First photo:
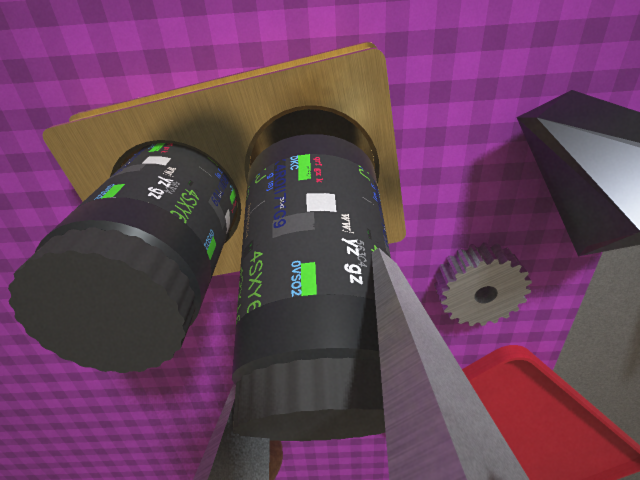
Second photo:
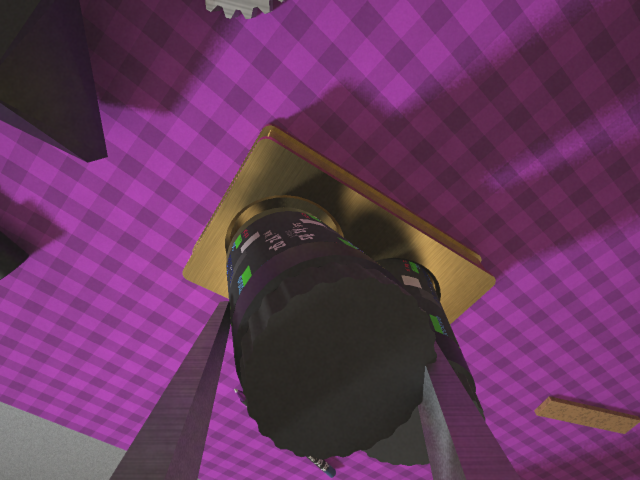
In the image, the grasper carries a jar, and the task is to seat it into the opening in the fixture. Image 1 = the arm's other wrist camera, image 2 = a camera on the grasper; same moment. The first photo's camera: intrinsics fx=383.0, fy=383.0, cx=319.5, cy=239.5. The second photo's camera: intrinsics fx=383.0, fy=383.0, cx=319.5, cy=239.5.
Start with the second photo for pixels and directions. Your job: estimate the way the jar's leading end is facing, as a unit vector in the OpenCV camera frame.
[-0.26, -0.24, 0.94]

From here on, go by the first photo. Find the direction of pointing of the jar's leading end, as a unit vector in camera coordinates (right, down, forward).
[-0.05, -0.82, 0.57]

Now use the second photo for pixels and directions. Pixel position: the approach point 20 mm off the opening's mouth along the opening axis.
[283, 273]

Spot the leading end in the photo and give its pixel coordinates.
[282, 261]

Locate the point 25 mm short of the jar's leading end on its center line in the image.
[292, 278]

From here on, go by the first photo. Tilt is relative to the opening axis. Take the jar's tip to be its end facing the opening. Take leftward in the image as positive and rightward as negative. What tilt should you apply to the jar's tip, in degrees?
-4°

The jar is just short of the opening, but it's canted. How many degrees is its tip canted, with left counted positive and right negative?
+4°

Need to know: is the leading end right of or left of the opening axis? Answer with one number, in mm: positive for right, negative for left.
0.0

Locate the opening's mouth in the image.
[312, 174]

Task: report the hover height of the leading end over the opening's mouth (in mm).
9.6

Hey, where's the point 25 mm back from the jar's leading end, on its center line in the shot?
[314, 227]

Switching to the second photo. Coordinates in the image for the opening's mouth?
[285, 249]

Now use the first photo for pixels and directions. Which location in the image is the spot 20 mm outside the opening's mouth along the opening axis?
[311, 194]

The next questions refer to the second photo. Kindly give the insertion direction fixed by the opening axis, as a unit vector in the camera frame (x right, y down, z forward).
[-0.02, -0.53, 0.85]

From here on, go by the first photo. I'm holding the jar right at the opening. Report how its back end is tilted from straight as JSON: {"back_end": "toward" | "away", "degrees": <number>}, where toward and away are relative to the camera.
{"back_end": "away", "degrees": 22}

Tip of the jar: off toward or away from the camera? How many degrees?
Toward, 22°

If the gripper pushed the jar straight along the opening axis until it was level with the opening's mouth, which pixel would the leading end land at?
[312, 172]

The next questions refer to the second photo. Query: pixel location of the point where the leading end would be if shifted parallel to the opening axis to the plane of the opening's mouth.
[284, 250]

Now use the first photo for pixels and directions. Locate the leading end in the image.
[311, 181]
